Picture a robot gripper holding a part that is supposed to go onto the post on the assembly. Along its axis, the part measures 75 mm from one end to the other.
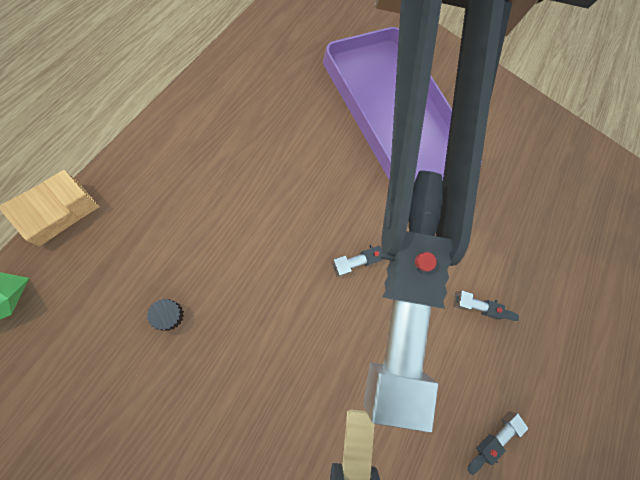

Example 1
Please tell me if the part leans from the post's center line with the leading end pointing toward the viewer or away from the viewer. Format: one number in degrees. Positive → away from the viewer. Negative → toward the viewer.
-1
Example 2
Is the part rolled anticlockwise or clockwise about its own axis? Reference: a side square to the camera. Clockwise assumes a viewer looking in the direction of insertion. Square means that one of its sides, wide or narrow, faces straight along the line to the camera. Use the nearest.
anticlockwise
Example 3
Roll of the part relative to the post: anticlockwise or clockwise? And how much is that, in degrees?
anticlockwise, 2°
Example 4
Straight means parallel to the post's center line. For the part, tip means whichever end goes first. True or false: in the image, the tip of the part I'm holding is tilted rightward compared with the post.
False
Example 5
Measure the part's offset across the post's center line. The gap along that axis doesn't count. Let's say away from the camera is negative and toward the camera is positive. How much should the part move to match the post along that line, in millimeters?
-2.7 mm
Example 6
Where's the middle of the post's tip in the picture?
[361, 411]
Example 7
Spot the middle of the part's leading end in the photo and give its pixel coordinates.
[395, 418]
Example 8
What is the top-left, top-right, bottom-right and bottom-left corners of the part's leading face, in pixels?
[362, 405], [416, 414], [433, 433], [371, 423]
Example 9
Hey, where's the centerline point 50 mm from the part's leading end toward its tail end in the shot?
[419, 249]
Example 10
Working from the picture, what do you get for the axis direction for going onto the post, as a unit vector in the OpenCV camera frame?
[-0.10, 0.99, -0.11]
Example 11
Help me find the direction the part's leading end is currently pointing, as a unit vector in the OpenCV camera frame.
[-0.17, 0.98, -0.12]
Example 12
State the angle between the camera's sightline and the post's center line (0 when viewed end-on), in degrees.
70°
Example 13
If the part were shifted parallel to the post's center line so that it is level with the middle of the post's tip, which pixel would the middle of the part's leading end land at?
[395, 421]
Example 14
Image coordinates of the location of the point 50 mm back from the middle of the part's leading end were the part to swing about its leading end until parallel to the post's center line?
[407, 247]
